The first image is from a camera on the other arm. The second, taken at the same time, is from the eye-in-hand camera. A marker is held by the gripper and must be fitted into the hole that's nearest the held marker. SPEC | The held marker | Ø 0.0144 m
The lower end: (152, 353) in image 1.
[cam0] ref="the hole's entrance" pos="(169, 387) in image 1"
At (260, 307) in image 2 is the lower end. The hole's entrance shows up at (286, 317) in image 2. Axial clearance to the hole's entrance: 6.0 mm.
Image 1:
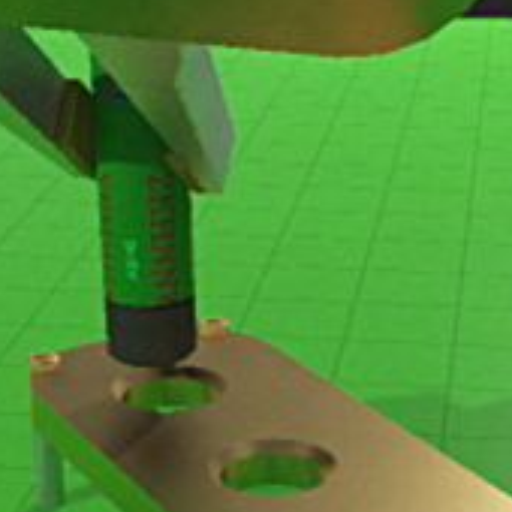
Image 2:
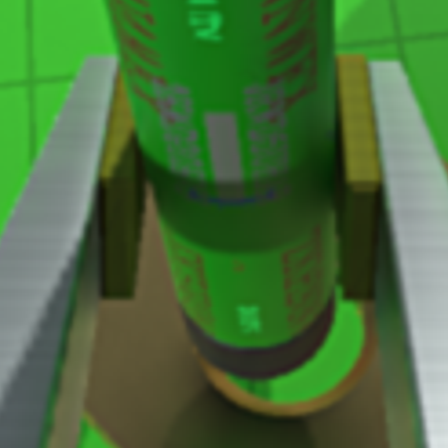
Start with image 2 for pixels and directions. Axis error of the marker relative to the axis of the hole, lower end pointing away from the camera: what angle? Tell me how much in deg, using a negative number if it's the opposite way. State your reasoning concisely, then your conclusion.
If it were straight, the marker would be seen about 19° from end-on
It's seen about 19° from end-on
Its tail end leans 19 - 19 = 0°
Final answer: 0

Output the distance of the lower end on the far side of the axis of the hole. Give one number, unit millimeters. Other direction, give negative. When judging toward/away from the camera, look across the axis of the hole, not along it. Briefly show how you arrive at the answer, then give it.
Image 2: lower end at (260, 307), hole at (286, 317)
Image 1: lower end at (152, 353), hole at (169, 387)
Let g be the gap along the axis, d the offset away from image 2's camera, and s the offset to the right in image 2
s ≈ -2.4 mm
In image 2 it looks 1.1 mm out along the axis: 0.31 g + 0.95 d + 0.02 s = 1.1
In image 1 it looks 5.5 mm out along the axis: 0.92 g + 0.38 d - 0.1 s = 5.5
Solving: g = 6.0 mm, d = -0.8 mm
Final answer: -0.8
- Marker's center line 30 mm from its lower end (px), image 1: (143, 170)
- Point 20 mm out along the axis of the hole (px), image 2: (282, 243)
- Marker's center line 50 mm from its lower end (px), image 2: (229, 63)
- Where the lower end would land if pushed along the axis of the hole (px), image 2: (261, 327)
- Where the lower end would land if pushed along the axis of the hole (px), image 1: (153, 387)
